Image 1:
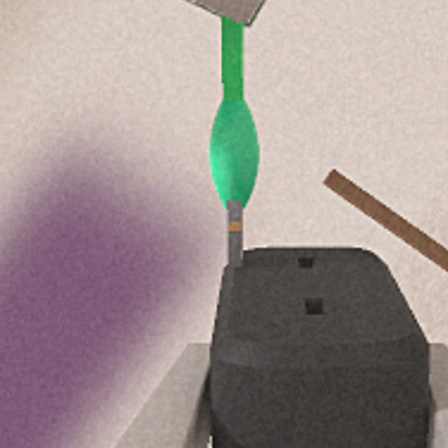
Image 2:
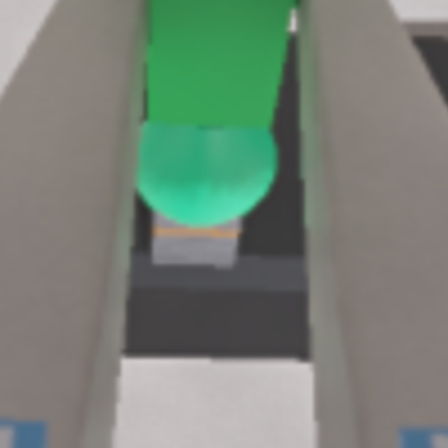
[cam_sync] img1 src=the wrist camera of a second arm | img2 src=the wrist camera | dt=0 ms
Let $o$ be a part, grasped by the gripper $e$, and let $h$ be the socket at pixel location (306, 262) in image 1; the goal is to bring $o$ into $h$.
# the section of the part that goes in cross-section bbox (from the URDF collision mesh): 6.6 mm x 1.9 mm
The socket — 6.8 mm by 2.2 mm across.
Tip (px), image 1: x=235, y=262
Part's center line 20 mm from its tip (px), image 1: x=233, y=121
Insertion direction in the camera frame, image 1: [-0.01, 0.99, 0.16]
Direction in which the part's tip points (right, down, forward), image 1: [-0.01, 0.99, 0.16]
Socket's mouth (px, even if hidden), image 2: x=193, y=142
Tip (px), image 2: x=192, y=253
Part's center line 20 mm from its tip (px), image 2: x=206, y=131
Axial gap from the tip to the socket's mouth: 0.2 mm
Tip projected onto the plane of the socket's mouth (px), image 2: x=192, y=254
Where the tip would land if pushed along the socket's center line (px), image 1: x=235, y=263

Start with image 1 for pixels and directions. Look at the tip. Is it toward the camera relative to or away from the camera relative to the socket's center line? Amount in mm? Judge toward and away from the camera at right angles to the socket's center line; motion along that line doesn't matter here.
0.2 mm toward

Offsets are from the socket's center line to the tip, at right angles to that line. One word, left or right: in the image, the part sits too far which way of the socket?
left

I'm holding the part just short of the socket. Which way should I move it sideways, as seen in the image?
Right.
